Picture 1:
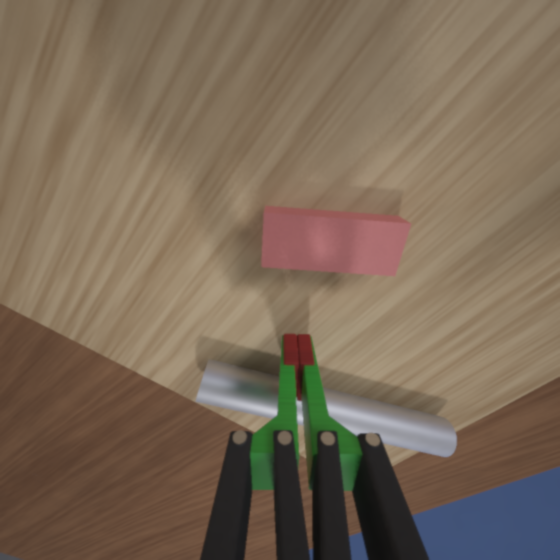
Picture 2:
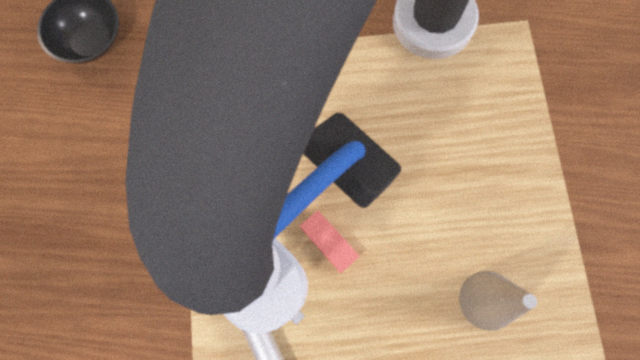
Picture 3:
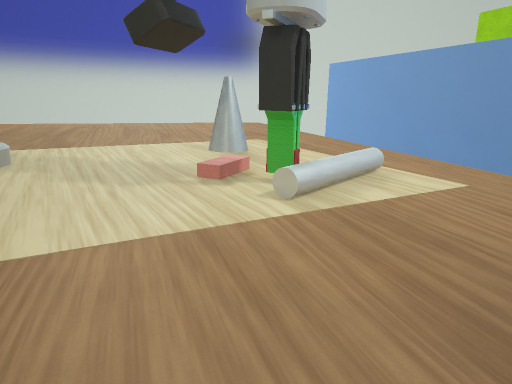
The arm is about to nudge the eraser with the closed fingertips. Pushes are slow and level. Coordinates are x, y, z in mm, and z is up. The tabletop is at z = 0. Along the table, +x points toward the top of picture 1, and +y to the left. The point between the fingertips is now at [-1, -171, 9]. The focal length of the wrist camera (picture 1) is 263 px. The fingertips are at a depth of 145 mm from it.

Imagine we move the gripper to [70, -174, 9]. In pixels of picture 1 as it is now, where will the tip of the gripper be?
[307, 226]

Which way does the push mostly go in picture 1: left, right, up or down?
up

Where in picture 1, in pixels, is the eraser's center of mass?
[330, 241]

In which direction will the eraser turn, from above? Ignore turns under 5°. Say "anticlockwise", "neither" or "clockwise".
clockwise

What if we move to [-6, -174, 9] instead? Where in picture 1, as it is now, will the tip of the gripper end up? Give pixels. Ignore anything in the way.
[302, 359]

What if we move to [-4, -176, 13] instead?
[306, 361]

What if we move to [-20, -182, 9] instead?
[313, 376]

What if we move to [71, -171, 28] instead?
[303, 239]

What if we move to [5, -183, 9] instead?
[319, 344]

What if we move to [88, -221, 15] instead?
[436, 184]
